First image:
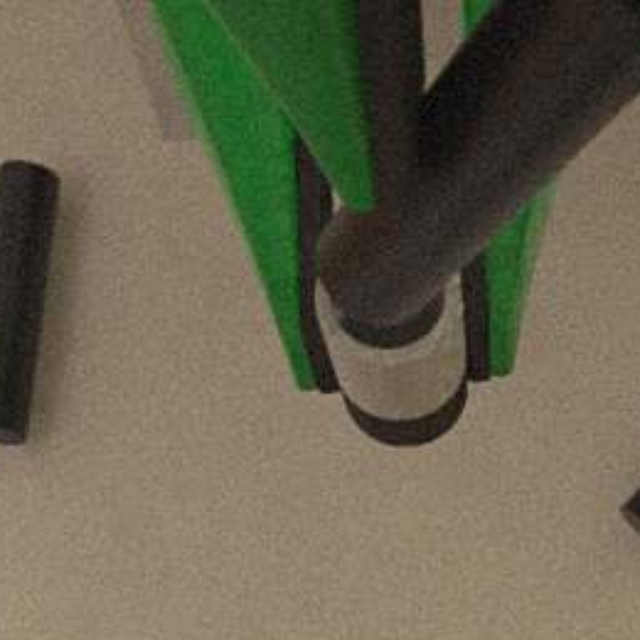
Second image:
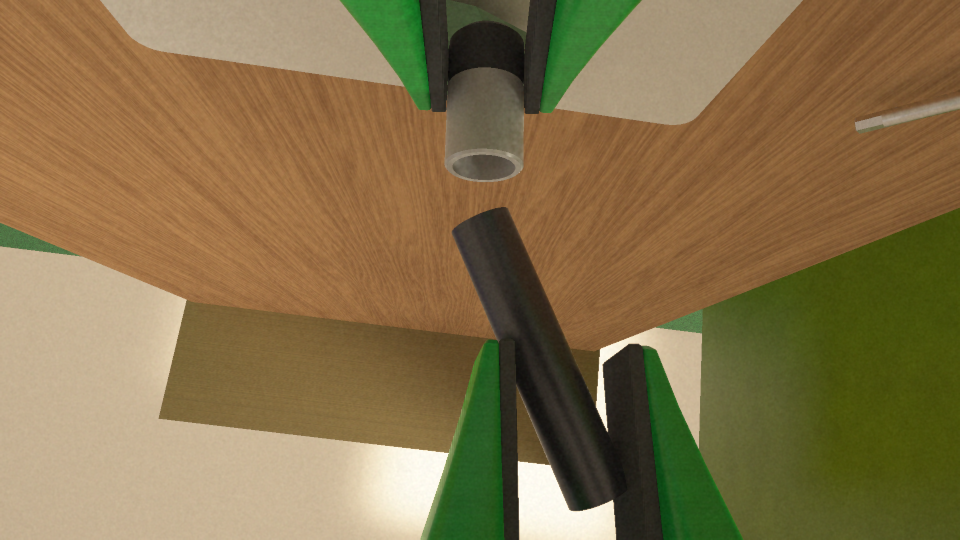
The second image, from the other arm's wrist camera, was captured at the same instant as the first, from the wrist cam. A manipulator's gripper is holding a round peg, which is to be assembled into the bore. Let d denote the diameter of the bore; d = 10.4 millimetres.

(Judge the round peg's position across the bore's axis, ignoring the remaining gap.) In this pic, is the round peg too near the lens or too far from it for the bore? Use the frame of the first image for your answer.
Too near
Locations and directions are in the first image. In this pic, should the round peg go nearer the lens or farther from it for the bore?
Farther
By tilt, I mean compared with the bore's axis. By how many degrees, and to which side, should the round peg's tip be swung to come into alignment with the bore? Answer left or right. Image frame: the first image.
24 degrees, right
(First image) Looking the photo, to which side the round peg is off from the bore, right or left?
Left
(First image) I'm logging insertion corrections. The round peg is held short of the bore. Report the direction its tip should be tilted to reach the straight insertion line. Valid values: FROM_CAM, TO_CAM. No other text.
TO_CAM
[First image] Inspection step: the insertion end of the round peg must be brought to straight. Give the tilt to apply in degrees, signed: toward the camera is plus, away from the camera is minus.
7°
